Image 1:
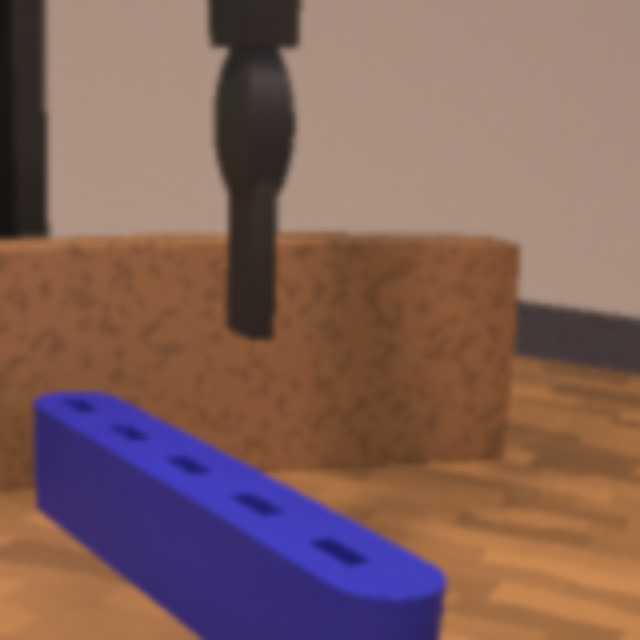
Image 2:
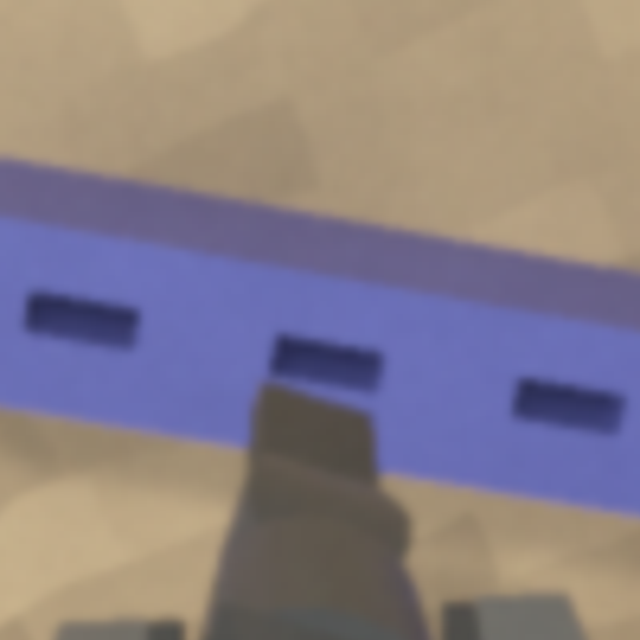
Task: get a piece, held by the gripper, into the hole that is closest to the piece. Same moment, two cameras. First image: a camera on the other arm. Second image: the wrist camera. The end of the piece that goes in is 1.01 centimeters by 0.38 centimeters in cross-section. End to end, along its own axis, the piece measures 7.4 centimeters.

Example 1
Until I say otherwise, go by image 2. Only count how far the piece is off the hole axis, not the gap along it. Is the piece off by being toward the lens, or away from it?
Toward the lens, 4 mm.

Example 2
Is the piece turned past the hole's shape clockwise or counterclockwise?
clockwise

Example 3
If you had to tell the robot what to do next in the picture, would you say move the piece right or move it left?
I'd say move it right.

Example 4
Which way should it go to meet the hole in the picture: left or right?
Right
